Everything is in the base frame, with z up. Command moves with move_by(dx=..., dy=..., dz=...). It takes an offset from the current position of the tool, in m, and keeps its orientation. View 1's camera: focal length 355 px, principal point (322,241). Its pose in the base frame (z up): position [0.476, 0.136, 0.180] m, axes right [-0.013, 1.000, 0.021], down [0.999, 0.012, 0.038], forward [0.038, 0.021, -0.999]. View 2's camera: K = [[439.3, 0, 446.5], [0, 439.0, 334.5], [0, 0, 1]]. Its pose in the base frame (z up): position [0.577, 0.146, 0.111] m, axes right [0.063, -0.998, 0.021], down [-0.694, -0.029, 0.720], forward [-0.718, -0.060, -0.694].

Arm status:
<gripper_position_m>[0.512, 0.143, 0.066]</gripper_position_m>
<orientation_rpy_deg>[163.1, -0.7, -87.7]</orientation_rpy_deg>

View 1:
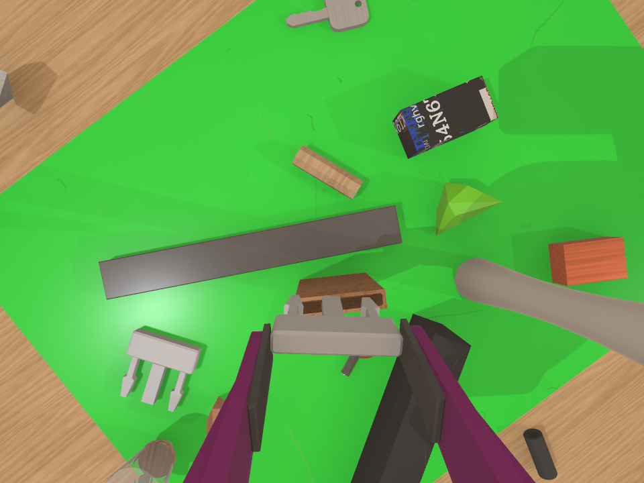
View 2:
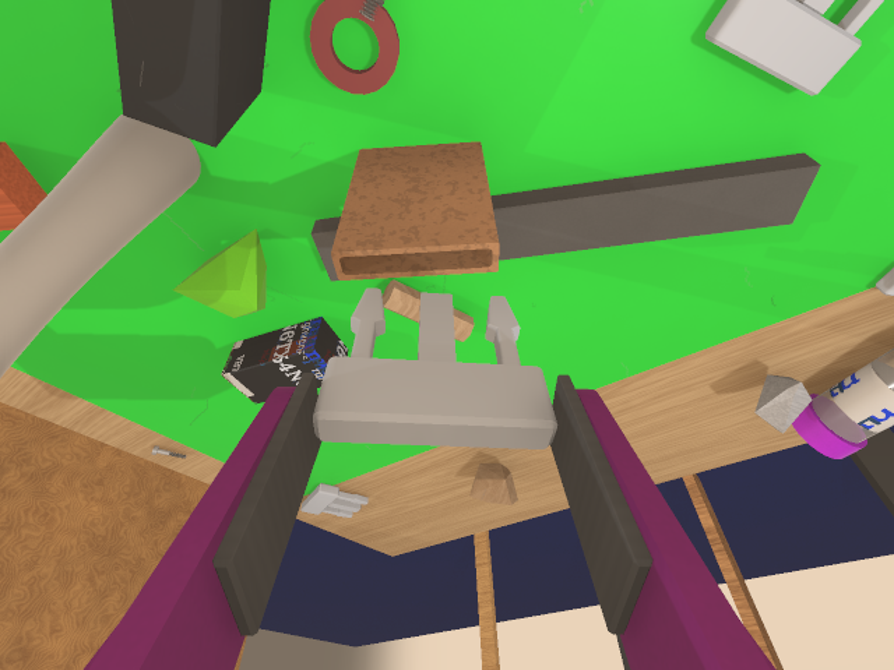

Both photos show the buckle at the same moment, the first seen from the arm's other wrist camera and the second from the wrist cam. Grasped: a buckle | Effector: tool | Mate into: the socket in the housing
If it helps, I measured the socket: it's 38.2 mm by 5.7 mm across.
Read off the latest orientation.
[163.1, -0.7, -87.7]

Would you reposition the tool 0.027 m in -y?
move_by(dx=0.000, dy=-0.027, dz=0.000)

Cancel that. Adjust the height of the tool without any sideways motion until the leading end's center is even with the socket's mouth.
move_by(dx=0.000, dy=0.000, dz=-0.010)
